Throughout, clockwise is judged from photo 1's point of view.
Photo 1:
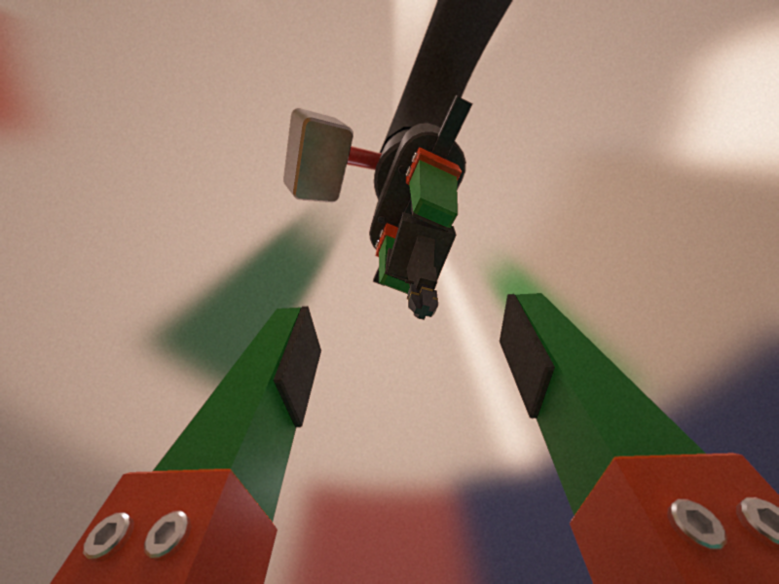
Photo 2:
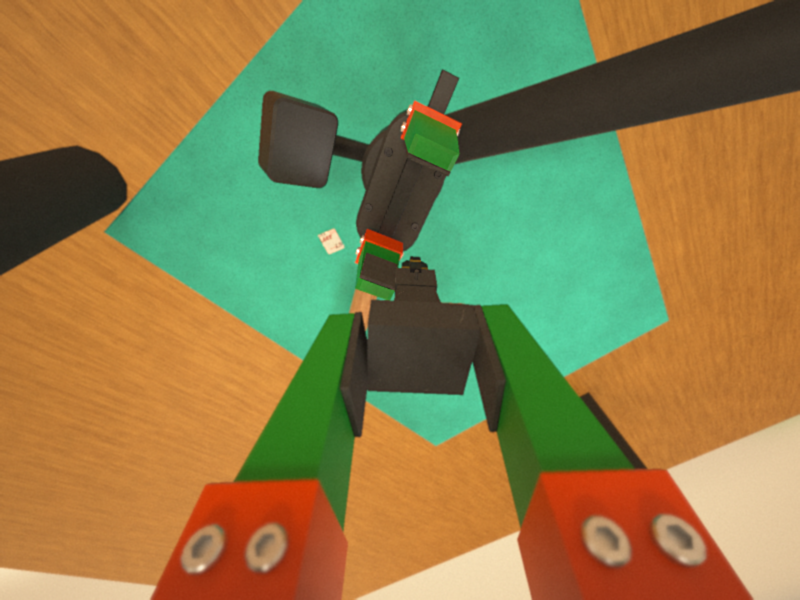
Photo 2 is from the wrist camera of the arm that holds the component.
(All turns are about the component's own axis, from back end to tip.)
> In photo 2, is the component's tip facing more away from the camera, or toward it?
Away
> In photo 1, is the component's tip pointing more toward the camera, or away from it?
Toward
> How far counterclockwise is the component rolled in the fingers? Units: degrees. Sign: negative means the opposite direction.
8
